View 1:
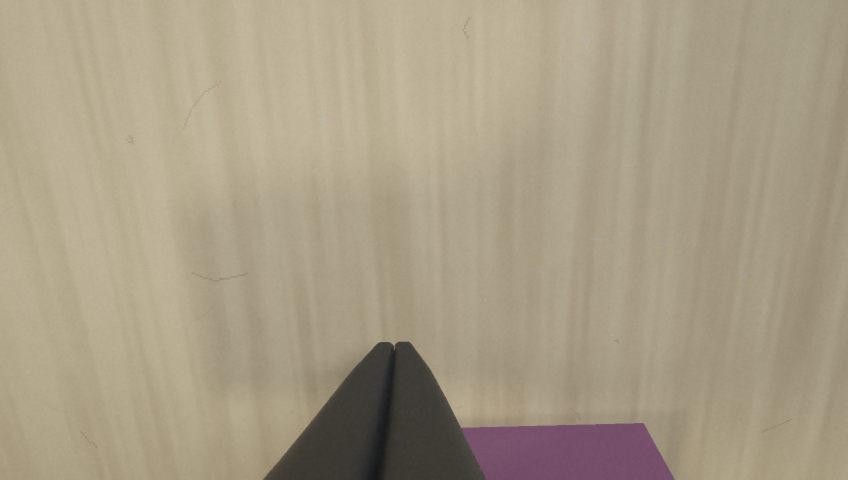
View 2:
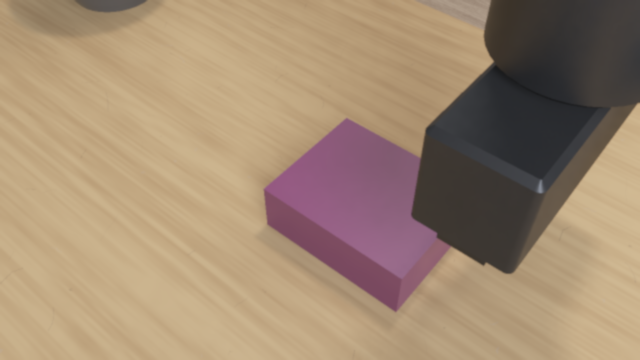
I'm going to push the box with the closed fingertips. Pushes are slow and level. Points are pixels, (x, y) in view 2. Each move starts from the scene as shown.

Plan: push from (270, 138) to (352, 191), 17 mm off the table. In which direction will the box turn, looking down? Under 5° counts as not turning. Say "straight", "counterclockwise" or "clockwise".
straight

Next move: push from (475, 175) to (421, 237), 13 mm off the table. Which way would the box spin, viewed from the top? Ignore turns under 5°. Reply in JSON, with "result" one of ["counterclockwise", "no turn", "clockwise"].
{"result": "clockwise"}

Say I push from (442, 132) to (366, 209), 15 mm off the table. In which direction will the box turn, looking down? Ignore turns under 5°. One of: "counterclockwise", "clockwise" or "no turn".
no turn

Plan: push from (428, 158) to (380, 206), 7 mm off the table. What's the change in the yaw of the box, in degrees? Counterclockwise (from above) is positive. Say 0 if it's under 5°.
0

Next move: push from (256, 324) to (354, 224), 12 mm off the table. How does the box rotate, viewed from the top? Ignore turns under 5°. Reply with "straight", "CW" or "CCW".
straight

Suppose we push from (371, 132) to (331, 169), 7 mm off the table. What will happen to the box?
It slides, and turns counterclockwise by about 25° (seen from above).

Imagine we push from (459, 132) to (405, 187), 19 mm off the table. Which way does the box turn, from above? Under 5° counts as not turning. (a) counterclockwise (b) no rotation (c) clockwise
c

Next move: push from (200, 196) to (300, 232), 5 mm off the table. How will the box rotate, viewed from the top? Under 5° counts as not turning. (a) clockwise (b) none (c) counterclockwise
c

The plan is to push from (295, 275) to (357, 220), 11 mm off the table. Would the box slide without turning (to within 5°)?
Yes.

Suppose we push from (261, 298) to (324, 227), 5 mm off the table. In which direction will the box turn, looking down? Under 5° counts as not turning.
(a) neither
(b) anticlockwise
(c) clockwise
c
